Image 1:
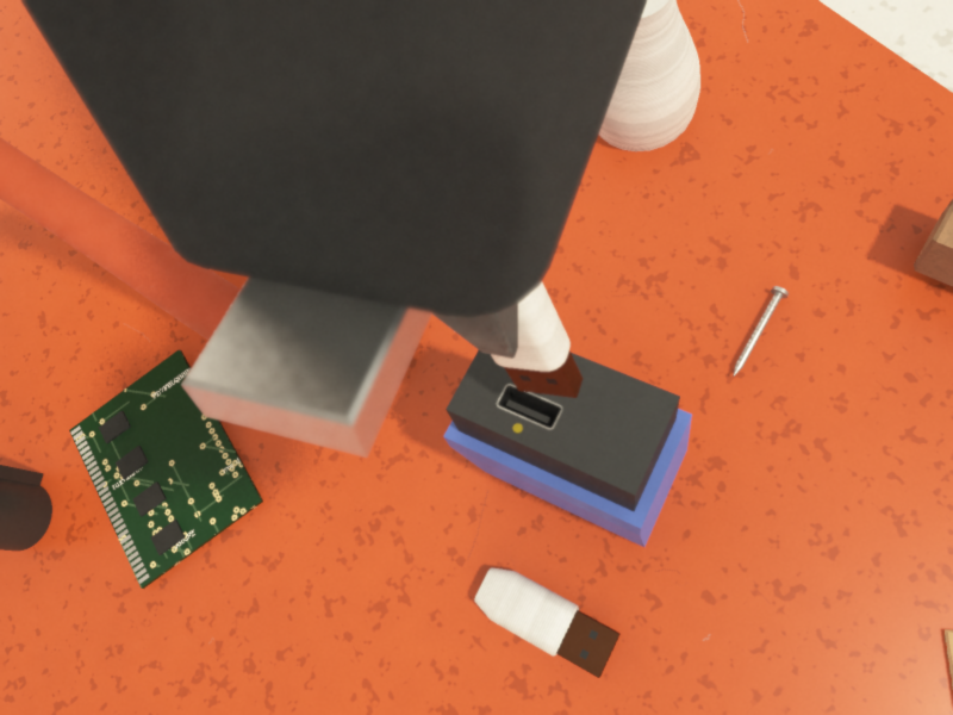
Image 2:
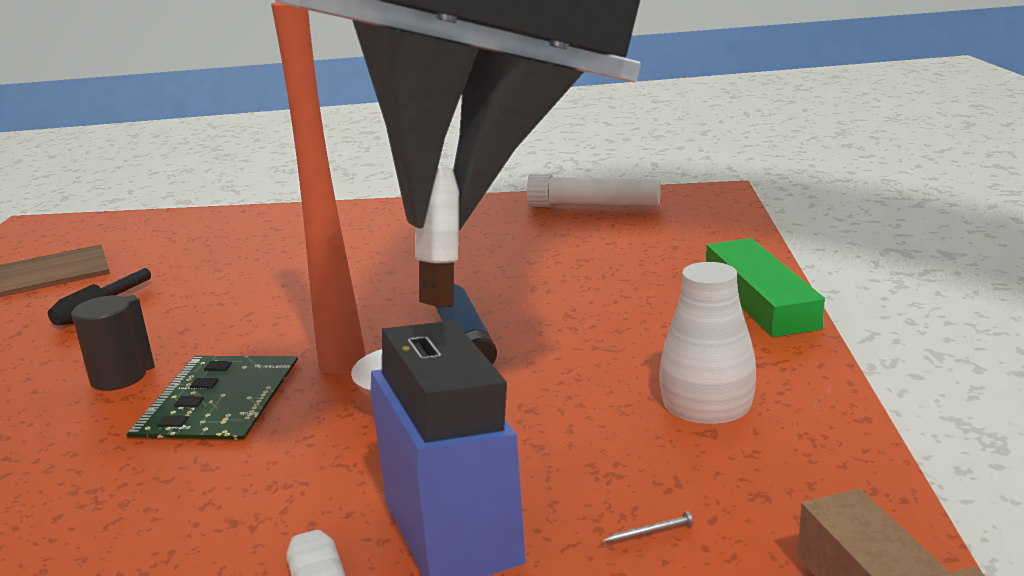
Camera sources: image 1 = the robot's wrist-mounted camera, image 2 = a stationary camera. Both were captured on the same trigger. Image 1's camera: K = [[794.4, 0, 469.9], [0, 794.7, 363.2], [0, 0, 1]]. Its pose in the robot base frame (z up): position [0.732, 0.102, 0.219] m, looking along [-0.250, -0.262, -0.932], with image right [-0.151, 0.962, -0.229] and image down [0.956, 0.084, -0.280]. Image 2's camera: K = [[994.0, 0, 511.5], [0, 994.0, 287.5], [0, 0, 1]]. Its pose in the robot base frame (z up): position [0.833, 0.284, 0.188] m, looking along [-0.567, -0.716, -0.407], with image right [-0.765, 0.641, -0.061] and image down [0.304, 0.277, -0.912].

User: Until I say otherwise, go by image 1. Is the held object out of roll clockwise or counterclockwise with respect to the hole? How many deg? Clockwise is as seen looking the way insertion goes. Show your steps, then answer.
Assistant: Across its leading end, its midline runs from (521, 381) to (580, 388)
Matched to the hole, that would run from (523, 376) to (578, 393)
So it's rolled about 11° counterclockwise
Answer: Counterclockwise, 11°

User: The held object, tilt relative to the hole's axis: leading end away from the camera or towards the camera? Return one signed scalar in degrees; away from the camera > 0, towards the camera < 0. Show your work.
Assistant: Leading end at (550, 384)
10 mm back along its center line: (535, 356)
If it were straight, that would be at (545, 364)
The difference has a component of 10.5 px away from the camera
At about 5.16 px/mm, that's 10.5 / 5.16 = 2.0 mm
Its back end leans asin(2.0 / 10) = 12° that way, so its leading end points towards the camera
Answer: -12

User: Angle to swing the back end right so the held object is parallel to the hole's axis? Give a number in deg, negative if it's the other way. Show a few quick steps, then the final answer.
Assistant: Leading end at (550, 384)
10 mm back along its center line: (535, 356)
If it were straight, that would be at (545, 364)
The difference has a component of 8.4 px left
At about 5.65 px/mm, that's 8.4 / 5.65 = 1.5 mm
Its back end leans asin(1.5 / 10) = 9° that way, so its leading end points right
Answer: 9

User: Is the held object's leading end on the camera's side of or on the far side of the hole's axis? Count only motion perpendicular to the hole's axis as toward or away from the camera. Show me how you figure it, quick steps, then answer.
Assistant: Image 1: leading end at (550, 384), hole at (529, 406)
Image 2: leading end at (436, 304), hole at (424, 347)
Let g be the gap along the axis, d the offset away from image 1's camera, and s the offset to the right in image 1
s ≈ 5.1 mm
In image 1 it looks 2.7 mm out along the axis: 0.36 g + 0.93 d - 0.04 s = 2.7
In image 2 it looks 11.7 mm out along the axis: 0.91 g + 0.36 d - 0.22 s = 11.7
Solving: g = 15.2 mm, d = -2.8 mm
Answer: Camera's side
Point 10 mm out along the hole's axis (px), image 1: (524, 389)
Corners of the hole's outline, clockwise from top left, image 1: (508, 384), (562, 407), (551, 428), (497, 405)
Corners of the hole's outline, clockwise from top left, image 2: (409, 339), (425, 337), (439, 355), (422, 357)
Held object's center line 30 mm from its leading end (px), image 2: (436, 194)
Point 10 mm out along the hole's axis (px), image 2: (424, 314)
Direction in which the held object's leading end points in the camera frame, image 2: [-0.02, 0.99, 0.12]
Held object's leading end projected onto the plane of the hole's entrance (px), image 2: (434, 354)
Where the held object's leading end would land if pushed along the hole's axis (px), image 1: (556, 411)

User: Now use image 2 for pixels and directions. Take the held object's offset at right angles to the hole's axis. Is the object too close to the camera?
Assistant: Yes.

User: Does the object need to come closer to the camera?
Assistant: No.

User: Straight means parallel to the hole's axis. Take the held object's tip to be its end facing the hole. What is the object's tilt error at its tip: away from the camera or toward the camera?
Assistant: The tip is off by 15° toward the camera.

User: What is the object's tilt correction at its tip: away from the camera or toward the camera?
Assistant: The tip needs 15° away from the camera.
